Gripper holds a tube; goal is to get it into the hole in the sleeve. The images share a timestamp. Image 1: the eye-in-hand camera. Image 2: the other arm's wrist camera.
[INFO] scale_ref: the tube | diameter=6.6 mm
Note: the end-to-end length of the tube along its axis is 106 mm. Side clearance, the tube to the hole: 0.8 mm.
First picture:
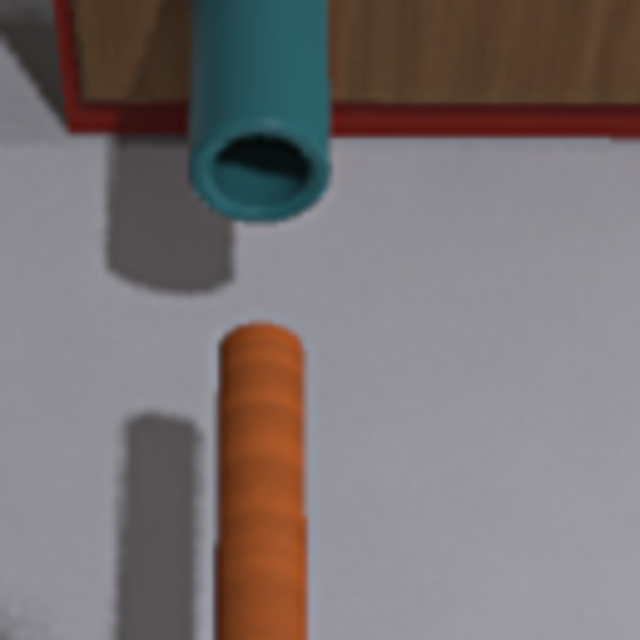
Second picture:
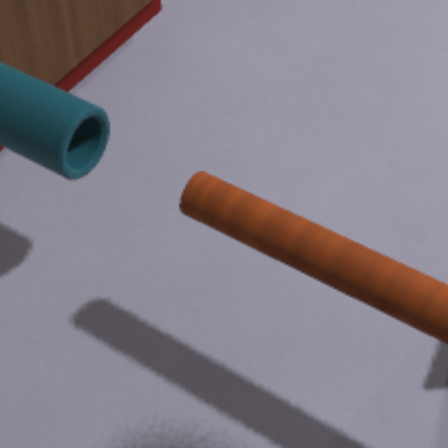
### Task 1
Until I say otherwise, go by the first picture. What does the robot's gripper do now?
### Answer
It's lined up and straight, so slide it straight in.
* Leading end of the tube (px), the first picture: (260, 351)
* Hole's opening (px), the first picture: (259, 176)
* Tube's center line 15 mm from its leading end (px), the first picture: (260, 509)
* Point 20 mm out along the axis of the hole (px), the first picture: (260, 364)
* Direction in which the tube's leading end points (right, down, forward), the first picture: [-0.02, -0.86, 0.51]
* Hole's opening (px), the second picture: (87, 144)
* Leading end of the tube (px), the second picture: (193, 192)
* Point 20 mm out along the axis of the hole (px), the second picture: (198, 197)
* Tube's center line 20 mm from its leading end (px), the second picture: (319, 253)
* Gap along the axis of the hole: 19.2 mm
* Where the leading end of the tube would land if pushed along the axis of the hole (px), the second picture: (86, 142)
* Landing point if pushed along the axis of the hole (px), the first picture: (260, 171)
